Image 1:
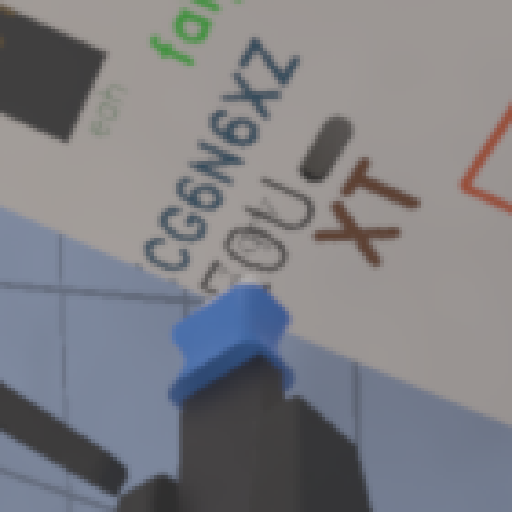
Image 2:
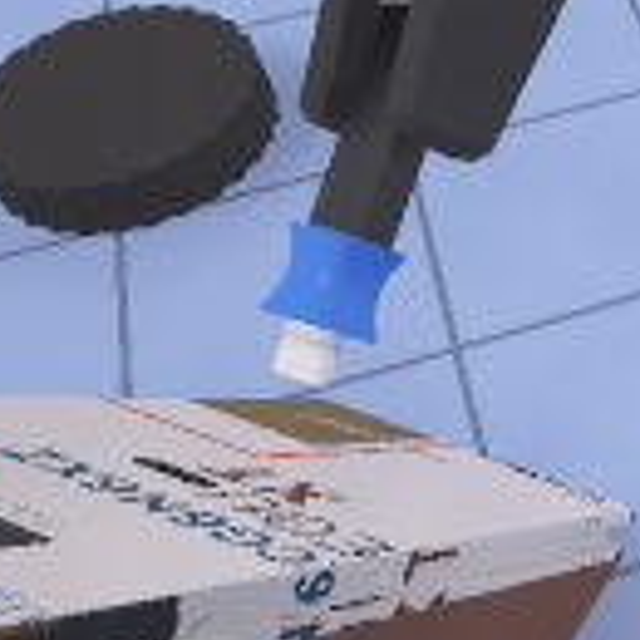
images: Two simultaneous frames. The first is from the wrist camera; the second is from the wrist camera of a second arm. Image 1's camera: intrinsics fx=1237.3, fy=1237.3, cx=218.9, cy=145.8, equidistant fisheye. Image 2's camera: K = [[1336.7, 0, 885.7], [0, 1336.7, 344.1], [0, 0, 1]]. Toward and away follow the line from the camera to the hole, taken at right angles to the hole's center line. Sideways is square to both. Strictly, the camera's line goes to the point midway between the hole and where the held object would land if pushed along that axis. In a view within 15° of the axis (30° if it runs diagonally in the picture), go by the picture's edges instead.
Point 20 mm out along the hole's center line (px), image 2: [221, 310]
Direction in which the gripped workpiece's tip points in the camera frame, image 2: [-0.29, 0.95, -0.11]

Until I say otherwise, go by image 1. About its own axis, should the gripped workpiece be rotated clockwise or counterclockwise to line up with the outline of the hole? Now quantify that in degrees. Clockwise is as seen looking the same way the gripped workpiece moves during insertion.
26° counterclockwise

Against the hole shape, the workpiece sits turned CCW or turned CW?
CW
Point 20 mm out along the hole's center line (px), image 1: [316, 236]

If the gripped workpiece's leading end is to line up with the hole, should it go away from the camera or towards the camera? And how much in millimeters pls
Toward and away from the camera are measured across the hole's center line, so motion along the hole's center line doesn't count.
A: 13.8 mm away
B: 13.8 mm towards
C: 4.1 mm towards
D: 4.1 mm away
B

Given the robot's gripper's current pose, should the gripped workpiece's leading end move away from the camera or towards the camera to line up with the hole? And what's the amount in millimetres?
13.8 mm towards
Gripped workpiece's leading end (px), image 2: [298, 378]

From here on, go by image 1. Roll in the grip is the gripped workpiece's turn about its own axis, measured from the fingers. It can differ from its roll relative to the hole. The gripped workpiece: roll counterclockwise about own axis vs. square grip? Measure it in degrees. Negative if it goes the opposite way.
0

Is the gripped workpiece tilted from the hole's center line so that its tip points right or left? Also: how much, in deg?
8° left
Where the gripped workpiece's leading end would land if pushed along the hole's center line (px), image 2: [259, 518]
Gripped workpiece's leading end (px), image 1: [230, 296]
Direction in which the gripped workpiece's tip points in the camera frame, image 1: [0.00, -0.54, 0.84]
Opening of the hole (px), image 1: [325, 150]
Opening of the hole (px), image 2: [175, 472]
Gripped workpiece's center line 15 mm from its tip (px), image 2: [343, 251]
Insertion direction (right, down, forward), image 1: [0.13, -0.51, 0.85]
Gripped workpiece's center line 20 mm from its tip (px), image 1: [231, 407]
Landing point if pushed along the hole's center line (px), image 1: [245, 224]

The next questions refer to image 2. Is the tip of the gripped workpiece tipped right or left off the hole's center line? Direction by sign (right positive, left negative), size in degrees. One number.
-4

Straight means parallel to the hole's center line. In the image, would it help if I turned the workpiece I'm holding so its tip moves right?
Yes
